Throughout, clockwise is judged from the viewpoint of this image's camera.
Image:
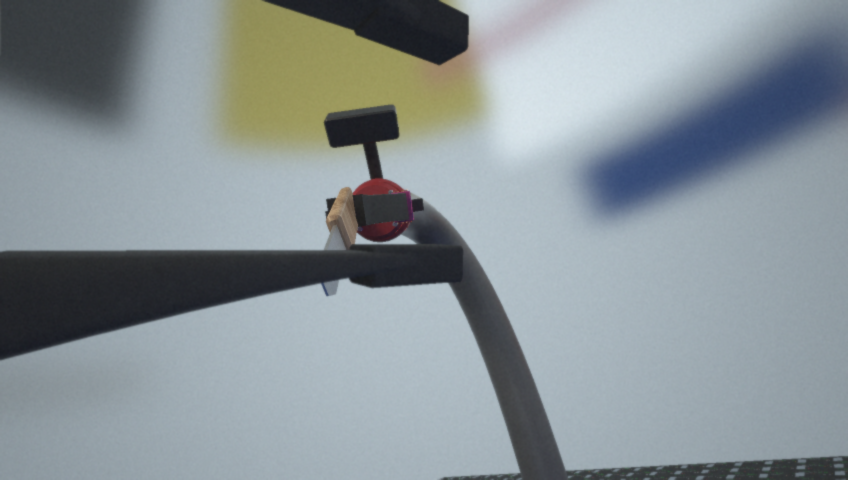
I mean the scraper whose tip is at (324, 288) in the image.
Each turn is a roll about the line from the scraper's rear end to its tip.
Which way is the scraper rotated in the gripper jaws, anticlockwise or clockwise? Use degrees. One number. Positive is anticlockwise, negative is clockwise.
8
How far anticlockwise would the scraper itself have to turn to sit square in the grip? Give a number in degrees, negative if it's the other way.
-8
